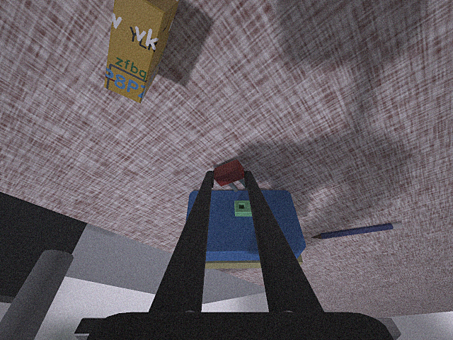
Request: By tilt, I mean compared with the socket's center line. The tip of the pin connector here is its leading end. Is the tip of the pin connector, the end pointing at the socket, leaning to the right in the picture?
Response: Yes
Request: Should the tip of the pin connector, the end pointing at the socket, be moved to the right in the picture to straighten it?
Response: No
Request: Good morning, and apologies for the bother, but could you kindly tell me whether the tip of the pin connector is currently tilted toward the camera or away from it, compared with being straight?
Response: Away
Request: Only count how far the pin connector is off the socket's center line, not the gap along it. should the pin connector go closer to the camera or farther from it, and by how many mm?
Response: closer to the camera, 12.7 mm
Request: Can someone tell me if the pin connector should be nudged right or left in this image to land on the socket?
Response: It should be nudged right.
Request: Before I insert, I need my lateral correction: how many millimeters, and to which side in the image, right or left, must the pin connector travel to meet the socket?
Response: 8.3 mm, right
